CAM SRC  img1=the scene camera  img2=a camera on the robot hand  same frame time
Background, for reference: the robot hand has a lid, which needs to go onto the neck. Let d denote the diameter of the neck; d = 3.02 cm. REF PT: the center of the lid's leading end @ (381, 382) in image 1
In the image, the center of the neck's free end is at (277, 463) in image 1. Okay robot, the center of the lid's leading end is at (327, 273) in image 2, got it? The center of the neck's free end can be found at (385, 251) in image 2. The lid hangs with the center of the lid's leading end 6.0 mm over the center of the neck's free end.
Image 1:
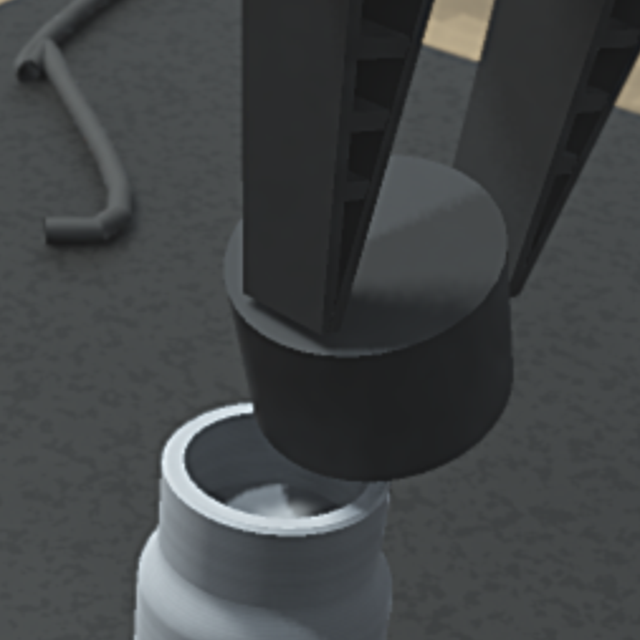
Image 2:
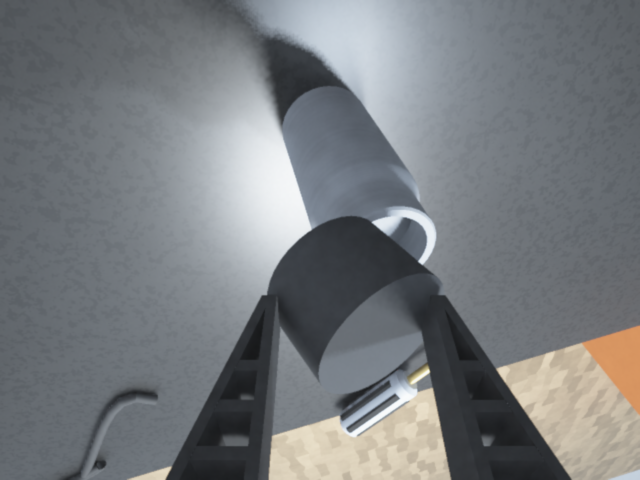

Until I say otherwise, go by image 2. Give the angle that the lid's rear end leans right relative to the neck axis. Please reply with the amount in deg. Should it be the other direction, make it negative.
19.3
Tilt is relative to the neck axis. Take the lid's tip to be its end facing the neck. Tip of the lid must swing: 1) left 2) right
2
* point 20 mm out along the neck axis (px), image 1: (292, 328)
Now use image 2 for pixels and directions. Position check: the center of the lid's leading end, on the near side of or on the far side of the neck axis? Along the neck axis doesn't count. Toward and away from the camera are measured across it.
near side
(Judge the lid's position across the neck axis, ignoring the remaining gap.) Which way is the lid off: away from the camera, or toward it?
toward
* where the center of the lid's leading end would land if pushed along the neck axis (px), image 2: (322, 257)
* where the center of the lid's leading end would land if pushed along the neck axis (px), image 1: (375, 420)
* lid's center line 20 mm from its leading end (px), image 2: (375, 326)
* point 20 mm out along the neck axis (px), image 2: (411, 307)
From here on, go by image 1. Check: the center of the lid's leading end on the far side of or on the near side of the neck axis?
far side
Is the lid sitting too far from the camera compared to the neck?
Yes
